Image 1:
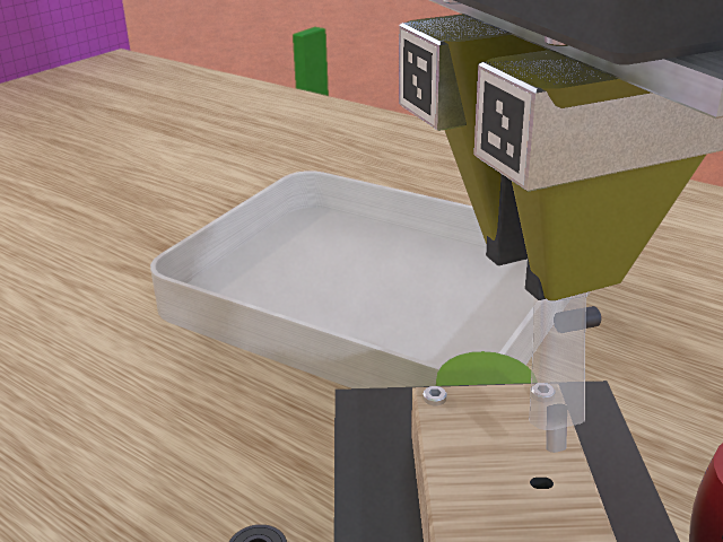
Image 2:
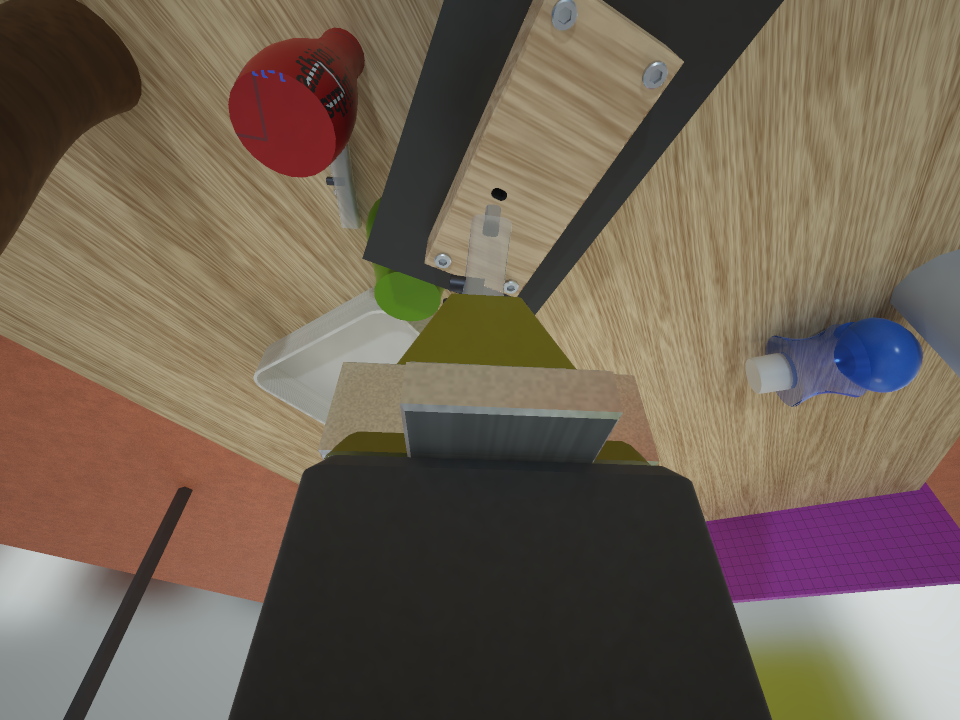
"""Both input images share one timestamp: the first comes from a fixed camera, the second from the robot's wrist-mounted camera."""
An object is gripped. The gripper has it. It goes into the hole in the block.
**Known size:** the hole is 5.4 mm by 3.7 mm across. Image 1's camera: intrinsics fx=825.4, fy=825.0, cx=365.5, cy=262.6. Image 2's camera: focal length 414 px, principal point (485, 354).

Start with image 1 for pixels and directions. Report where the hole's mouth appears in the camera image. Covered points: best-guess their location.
(541, 483)
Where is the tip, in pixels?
(556, 448)
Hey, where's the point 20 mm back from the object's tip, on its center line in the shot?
(558, 365)
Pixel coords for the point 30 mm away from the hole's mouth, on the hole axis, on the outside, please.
(554, 379)
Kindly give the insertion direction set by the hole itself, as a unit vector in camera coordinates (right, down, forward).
[0.02, 0.87, 0.50]
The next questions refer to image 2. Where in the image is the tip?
(493, 208)
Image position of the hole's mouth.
(499, 194)
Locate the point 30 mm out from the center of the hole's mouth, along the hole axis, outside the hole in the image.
(502, 248)
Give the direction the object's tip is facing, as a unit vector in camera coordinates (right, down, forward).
[0.10, -0.88, 0.46]
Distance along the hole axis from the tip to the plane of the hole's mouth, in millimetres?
10.5 mm
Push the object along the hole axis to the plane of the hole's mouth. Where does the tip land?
(492, 191)
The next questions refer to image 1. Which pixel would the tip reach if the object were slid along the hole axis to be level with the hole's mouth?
(551, 482)
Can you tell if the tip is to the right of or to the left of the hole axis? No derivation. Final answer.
Right
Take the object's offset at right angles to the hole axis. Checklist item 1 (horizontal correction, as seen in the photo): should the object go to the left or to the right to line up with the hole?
Left
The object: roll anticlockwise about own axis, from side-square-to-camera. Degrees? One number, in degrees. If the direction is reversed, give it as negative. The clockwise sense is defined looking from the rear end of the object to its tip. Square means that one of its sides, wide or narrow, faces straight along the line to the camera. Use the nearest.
35
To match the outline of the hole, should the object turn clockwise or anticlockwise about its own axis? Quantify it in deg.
Clockwise, 21 degrees
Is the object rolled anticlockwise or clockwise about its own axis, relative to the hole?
Anticlockwise
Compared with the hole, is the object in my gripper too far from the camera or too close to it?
It's too far from the camera.
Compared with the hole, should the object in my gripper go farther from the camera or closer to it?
It should go closer to the camera.
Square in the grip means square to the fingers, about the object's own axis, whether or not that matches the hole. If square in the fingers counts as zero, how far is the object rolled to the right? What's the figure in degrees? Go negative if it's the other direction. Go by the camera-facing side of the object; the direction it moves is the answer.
-1
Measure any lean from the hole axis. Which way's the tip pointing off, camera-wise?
Toward the camera.
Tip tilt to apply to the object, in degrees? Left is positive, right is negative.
+5°
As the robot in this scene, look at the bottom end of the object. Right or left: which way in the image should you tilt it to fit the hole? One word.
left
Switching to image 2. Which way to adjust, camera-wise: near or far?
Far.
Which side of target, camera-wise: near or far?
Near.
